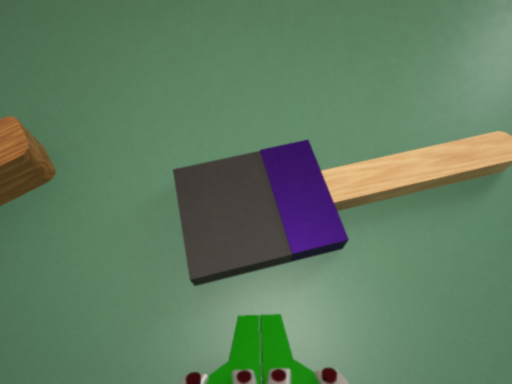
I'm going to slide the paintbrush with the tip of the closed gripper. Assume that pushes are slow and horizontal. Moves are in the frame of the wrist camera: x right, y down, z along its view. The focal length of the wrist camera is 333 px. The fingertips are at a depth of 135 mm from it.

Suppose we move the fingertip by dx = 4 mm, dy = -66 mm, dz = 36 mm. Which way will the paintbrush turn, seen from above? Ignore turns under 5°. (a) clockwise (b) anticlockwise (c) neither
a

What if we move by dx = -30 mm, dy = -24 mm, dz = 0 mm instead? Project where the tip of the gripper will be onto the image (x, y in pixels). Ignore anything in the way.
[185, 269]

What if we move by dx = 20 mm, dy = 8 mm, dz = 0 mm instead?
[309, 347]
